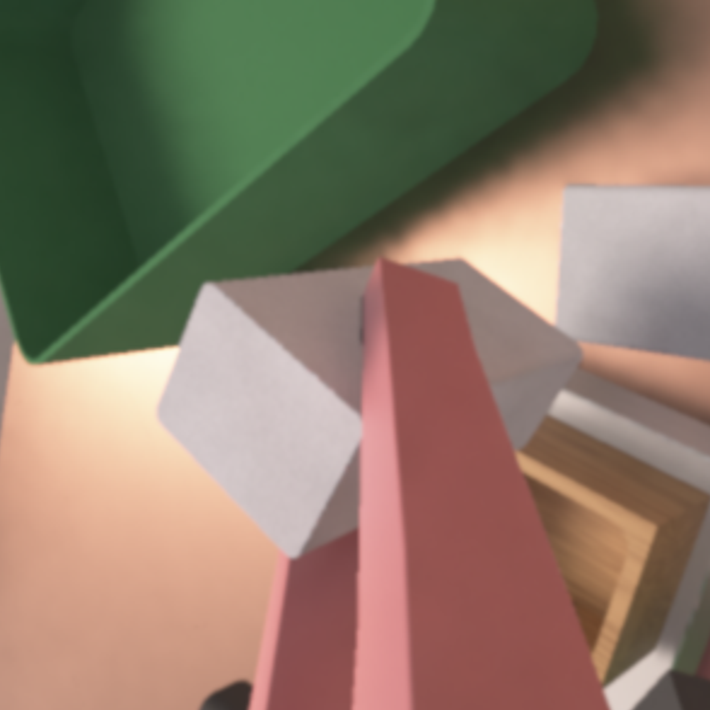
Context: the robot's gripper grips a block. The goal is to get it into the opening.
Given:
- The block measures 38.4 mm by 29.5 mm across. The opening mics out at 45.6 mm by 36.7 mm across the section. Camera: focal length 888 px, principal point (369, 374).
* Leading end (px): (489, 352)
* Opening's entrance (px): (527, 552)
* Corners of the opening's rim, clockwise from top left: (471, 443), (634, 533), (587, 669), (439, 568)
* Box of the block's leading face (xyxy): [403, 253, 588, 452]
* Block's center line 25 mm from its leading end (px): (431, 368)
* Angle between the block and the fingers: 42.2°
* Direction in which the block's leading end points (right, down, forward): [0.59, -0.16, 0.79]
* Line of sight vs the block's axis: 30.0°
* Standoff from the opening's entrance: 5 mm
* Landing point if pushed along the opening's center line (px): (501, 350)
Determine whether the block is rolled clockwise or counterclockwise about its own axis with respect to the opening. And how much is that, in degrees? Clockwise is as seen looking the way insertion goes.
16.0° clockwise
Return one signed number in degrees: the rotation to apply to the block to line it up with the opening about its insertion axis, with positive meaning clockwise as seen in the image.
-16.0
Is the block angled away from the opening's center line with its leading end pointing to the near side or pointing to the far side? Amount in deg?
6.2° to the far side
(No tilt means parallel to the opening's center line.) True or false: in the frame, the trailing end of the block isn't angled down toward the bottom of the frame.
False
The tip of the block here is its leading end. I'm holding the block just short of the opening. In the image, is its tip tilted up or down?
Up
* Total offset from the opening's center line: 49 mm
